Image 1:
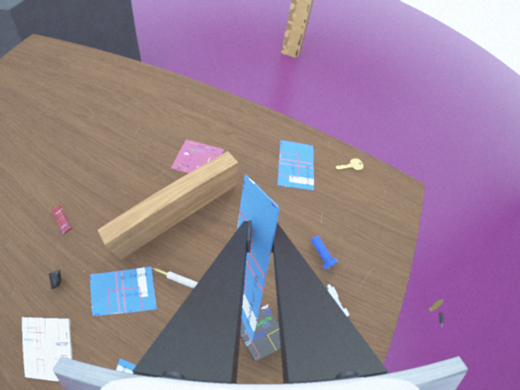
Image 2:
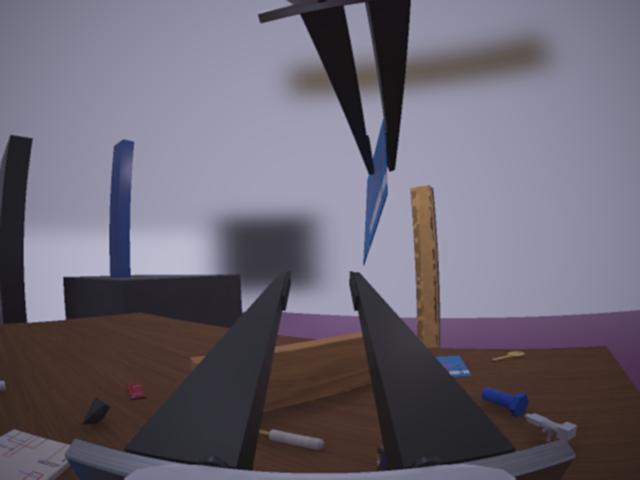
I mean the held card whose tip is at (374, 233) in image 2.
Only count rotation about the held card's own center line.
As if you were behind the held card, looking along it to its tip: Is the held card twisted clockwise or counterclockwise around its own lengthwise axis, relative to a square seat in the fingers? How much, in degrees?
19 degrees counterclockwise

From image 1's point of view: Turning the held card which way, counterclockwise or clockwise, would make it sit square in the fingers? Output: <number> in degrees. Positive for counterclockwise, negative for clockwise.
-19
